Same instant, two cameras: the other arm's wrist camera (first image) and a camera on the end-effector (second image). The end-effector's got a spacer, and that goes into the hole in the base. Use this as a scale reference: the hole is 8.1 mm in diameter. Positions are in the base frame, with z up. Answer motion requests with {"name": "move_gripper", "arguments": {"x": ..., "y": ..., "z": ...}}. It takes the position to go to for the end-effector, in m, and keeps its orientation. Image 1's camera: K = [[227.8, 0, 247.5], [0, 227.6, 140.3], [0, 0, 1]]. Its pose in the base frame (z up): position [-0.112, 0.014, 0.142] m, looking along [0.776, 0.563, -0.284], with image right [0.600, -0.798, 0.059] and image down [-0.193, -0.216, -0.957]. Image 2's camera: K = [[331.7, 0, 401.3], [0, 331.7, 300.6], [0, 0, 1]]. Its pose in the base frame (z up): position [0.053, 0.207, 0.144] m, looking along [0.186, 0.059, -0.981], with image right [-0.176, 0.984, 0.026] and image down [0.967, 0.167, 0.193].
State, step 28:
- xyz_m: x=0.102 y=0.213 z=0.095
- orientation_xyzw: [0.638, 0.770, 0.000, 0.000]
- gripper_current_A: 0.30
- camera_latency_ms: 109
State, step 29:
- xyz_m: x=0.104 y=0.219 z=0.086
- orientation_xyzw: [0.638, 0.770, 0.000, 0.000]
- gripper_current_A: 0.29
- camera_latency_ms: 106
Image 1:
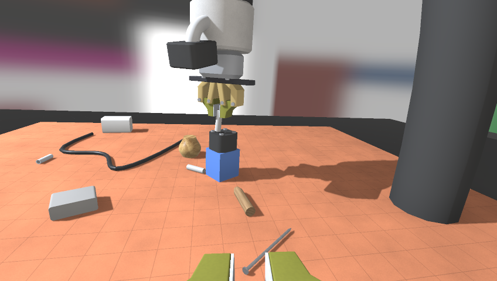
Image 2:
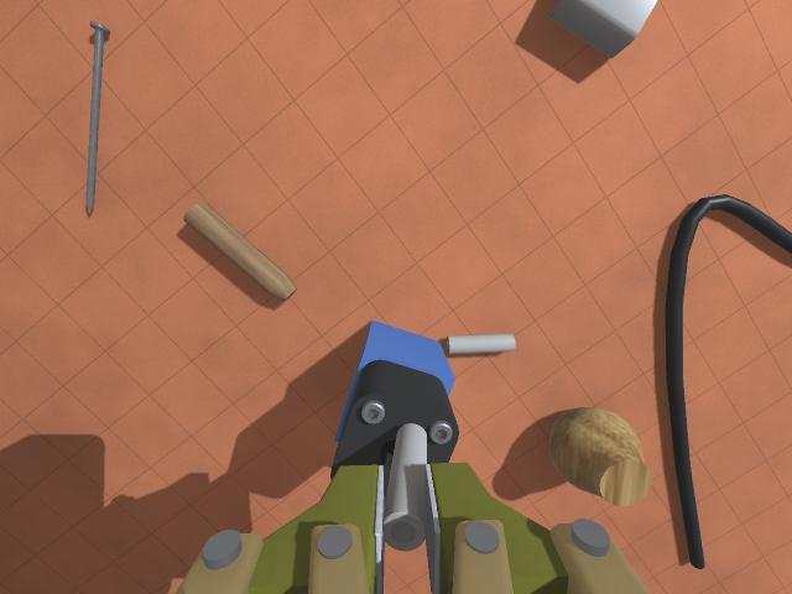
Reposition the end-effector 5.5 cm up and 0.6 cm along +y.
{"name": "move_gripper", "arguments": {"x": 0.104, "y": 0.225, "z": 0.141}}
